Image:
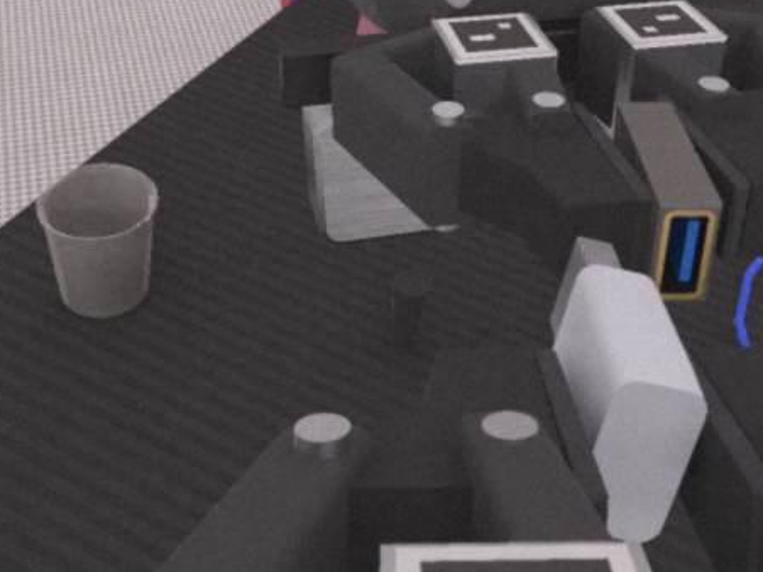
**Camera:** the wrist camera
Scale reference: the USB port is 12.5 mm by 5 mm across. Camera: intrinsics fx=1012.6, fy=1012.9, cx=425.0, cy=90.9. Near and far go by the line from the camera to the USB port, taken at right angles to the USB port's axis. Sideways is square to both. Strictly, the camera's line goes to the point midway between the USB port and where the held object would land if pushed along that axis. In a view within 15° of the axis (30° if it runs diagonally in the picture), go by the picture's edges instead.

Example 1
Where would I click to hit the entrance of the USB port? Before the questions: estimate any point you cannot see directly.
(683, 255)
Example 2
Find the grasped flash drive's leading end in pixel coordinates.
(580, 282)
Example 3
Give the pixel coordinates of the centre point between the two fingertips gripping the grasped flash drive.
(608, 403)
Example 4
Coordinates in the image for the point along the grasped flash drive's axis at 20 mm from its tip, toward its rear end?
(610, 376)
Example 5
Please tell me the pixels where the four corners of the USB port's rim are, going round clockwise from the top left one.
(670, 215), (709, 215), (696, 293), (658, 293)
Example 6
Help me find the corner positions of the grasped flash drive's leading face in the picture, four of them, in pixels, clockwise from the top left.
(577, 235), (612, 243), (583, 327), (549, 319)
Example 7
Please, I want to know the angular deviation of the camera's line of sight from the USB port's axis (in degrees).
40
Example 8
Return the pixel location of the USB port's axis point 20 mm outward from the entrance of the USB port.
(729, 364)
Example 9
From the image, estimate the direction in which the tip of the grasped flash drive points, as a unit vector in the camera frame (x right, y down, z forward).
[-0.01, -0.31, 0.95]
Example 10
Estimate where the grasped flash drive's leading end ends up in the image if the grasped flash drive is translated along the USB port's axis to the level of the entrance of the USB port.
(572, 250)
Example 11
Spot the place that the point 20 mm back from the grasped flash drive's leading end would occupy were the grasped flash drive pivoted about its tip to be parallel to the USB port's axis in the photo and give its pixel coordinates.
(611, 401)
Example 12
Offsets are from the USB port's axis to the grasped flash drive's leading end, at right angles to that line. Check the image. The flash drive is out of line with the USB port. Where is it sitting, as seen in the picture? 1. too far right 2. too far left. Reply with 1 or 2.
2
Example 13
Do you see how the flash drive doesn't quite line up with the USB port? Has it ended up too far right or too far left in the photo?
It's ended up too far left.
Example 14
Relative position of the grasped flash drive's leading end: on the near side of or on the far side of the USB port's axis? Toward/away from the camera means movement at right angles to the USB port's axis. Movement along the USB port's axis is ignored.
Near side
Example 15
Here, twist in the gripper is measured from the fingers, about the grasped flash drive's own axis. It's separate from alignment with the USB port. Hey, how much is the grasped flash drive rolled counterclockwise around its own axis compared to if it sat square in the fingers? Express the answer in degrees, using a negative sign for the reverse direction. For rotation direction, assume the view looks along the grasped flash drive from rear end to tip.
-14
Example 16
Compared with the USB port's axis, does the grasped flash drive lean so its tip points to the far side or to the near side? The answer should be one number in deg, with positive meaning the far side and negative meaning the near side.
9
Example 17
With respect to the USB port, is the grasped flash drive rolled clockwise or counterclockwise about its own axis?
Clockwise
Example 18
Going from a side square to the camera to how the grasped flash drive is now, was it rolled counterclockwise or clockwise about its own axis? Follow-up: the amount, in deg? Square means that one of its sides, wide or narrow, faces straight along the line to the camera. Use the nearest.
32° clockwise
